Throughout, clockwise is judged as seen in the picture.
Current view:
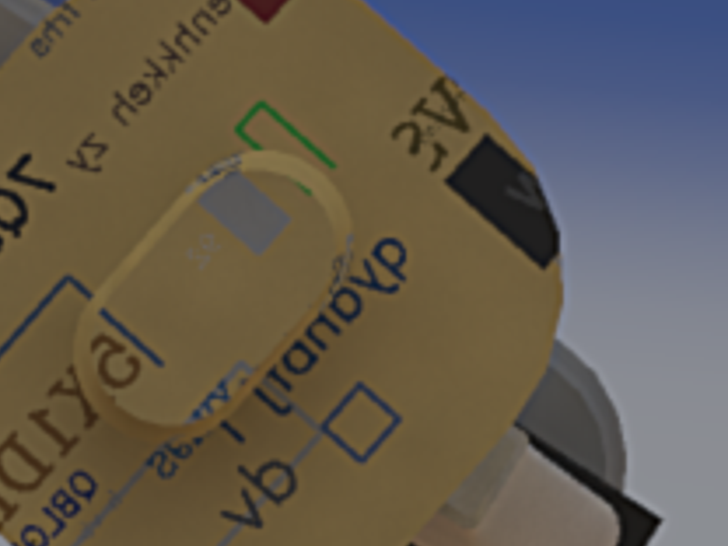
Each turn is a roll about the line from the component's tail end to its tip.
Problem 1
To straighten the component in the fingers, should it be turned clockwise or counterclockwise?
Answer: Counterclockwise
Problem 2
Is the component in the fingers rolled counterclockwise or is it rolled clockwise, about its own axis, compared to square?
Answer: Clockwise
